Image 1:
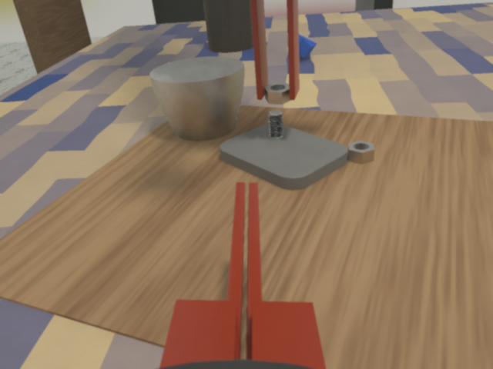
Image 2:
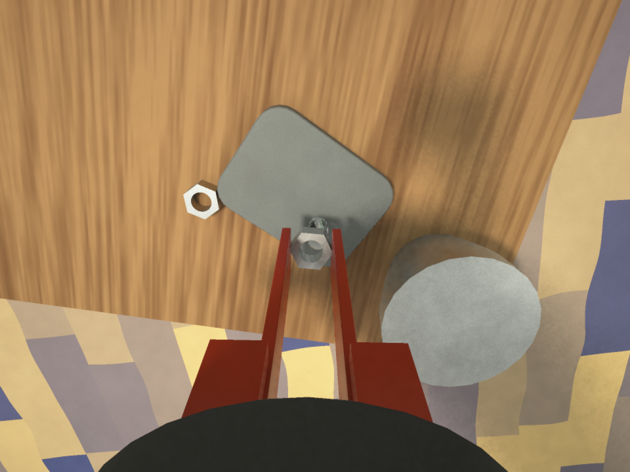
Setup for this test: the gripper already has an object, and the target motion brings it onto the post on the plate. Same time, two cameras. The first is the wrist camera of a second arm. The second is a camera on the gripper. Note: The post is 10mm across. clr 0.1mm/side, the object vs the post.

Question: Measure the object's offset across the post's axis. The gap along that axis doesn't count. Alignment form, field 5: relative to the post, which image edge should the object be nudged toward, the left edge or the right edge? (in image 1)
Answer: Left edge

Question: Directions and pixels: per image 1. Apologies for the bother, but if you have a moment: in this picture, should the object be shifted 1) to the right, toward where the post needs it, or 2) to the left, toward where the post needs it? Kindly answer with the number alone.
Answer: 2

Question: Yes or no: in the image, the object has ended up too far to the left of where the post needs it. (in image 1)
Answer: No

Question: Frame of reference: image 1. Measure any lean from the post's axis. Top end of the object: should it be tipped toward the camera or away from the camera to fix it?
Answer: away

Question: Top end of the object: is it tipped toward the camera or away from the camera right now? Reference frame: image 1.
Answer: toward

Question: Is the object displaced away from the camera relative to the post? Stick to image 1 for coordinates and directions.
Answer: No

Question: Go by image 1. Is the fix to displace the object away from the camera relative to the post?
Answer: Yes

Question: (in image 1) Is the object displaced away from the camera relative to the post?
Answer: No
